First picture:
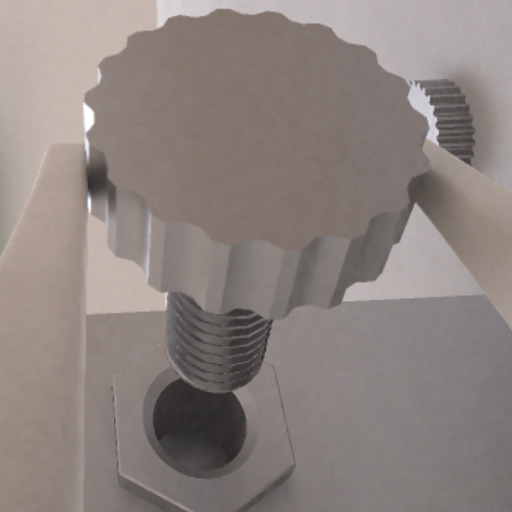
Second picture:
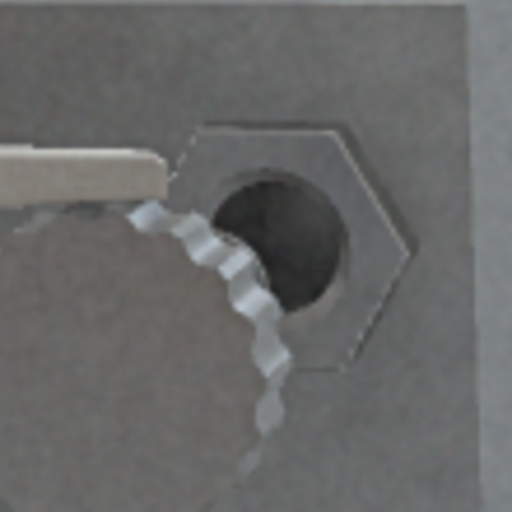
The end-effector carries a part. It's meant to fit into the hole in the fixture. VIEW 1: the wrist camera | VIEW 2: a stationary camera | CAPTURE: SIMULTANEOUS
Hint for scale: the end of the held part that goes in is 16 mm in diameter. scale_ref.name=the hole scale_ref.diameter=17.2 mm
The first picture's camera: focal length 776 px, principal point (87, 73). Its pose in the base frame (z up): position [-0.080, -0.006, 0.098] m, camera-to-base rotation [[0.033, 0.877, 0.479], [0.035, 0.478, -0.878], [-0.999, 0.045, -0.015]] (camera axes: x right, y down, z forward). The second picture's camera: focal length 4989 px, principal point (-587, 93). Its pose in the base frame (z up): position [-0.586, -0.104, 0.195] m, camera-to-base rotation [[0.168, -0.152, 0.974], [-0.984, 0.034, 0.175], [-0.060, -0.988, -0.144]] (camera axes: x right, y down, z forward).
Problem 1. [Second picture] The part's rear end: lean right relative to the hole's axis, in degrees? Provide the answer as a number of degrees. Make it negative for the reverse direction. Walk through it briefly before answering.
Tip at (207, 290)
50 mm back along its center line: (102, 377)
If it were straight, that would be at (80, 375)
The difference has a component of 21.9 px right
At about 8.59 px/mm, that's 21.9 / 8.59 = 2.5 mm
Its rear end leans asin(2.5 / 50) = 3° that way, so its tip points left
Final answer: 3
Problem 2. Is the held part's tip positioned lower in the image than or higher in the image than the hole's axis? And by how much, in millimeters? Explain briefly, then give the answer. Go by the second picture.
Tip at (207, 290), hole at (268, 250)
Gap along the axis ≈ 27.0 mm
Pushed straight in, it lands at (268, 250)
Its miss has a component of 0.8 px up in the image
Scale that way ≈ 7.76 px/mm
Offset = 0.8 / 7.76 = 0.1 mm
Final answer: 0.1 mm higher
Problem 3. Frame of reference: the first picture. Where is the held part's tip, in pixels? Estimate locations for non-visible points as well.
(213, 347)
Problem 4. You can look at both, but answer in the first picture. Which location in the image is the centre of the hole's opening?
(200, 416)
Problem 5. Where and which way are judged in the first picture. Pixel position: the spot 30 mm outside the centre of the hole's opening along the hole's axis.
(215, 337)
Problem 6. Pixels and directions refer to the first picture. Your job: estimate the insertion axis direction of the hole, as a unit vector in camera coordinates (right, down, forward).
[0.02, 0.72, 0.70]
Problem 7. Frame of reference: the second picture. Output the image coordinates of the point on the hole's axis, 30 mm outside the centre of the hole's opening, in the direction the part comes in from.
(200, 296)
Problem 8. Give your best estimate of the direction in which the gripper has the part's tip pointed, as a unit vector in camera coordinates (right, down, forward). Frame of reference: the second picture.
[0.38, -0.16, 0.91]
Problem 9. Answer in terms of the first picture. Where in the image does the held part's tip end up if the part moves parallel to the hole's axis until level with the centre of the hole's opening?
(199, 416)
